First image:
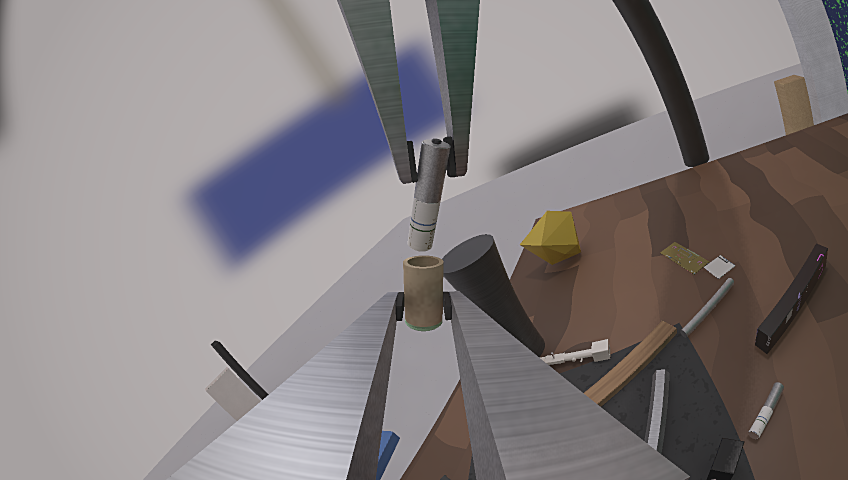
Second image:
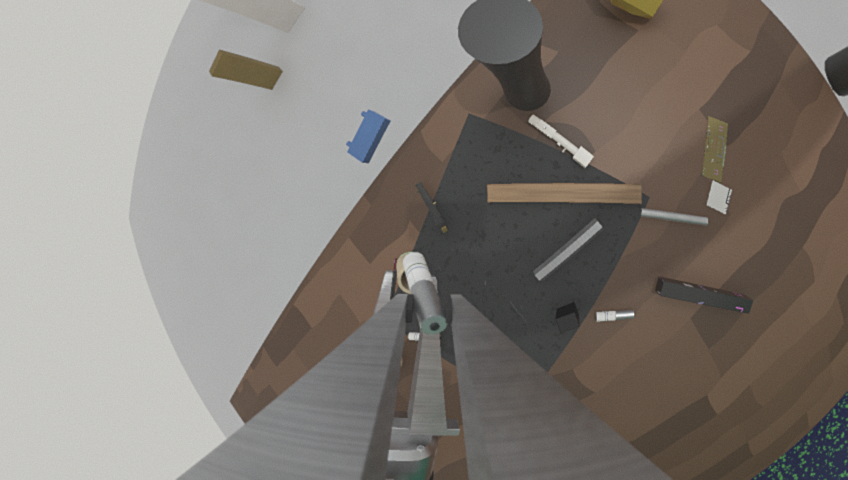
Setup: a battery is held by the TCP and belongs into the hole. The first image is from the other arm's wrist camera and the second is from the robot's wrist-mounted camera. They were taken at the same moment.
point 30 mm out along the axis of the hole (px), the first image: (422, 184)

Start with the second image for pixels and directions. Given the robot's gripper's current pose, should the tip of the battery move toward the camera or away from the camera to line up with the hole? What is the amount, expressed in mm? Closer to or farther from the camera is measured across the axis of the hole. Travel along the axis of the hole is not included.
away, 10 mm

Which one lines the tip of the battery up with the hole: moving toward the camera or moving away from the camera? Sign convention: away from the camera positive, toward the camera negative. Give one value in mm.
10

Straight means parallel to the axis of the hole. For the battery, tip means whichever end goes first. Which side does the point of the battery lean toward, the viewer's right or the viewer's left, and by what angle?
The viewer's left, 2°

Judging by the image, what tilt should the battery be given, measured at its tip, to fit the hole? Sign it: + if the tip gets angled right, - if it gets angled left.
2°
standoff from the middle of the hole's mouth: 4 mm
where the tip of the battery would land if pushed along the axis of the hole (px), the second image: (413, 259)
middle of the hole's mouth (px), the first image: (423, 261)
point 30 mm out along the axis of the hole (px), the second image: (418, 301)
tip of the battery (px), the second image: (413, 261)

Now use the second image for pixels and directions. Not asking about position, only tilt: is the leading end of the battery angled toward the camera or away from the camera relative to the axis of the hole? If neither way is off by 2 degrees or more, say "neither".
toward

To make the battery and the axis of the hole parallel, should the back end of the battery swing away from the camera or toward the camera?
toward
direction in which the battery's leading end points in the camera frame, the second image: [-0.20, -0.49, 0.85]
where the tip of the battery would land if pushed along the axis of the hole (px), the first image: (419, 253)
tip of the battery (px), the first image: (419, 245)
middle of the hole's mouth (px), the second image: (413, 279)
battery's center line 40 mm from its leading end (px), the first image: (434, 153)
